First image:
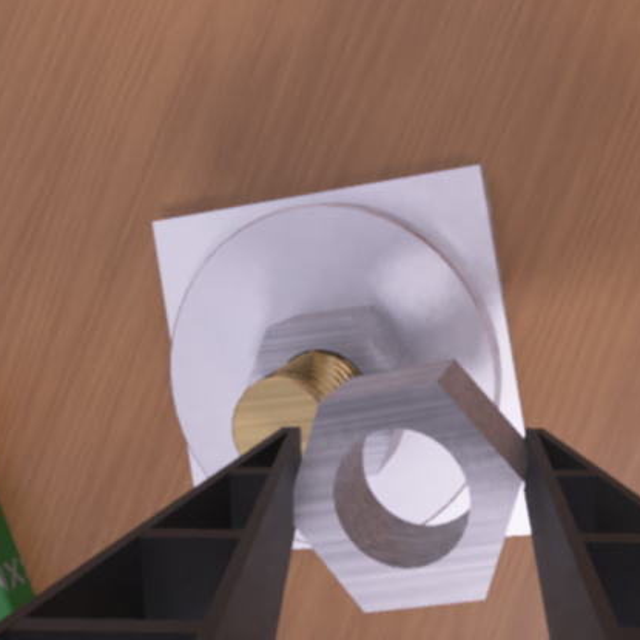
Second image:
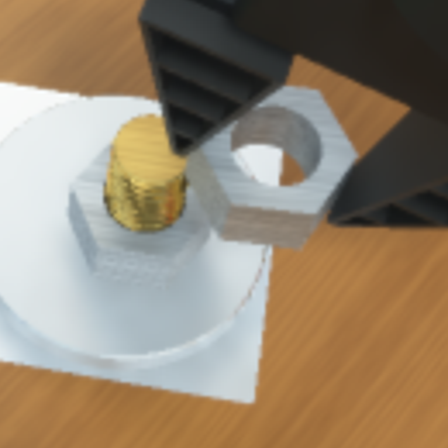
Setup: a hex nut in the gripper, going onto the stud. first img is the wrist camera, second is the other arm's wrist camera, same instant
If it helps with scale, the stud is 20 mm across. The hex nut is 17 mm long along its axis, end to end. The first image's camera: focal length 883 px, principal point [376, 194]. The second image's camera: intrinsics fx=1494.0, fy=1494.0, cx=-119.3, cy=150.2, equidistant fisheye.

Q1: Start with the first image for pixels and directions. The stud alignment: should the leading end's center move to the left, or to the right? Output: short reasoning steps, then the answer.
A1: Leading end at [422, 462], stud at [280, 431]
Gap along the axis ≈ 3.3 mm
Pushed straight on, it lands at [426, 456]
Its miss has a component of 147.3 px to the right
Scale that way ≈ 5.51 px/mm
Offset = 147.3 / 5.51 = 26.7 mm
Answer: Left
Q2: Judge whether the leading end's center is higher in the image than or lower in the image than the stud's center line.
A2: Lower
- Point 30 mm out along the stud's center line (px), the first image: [204, 488]
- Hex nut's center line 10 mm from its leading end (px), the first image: [410, 482]
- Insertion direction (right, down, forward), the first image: [0.26, -0.02, 0.97]
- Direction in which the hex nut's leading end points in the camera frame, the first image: [0.25, -0.02, 0.97]
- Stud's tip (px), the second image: [154, 147]
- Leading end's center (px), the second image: [262, 183]
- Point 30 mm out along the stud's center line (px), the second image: [168, 75]
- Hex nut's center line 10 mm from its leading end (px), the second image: [270, 161]
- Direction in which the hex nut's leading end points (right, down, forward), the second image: [0.04, 0.51, 0.86]
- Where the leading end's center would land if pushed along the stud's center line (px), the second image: [260, 190]
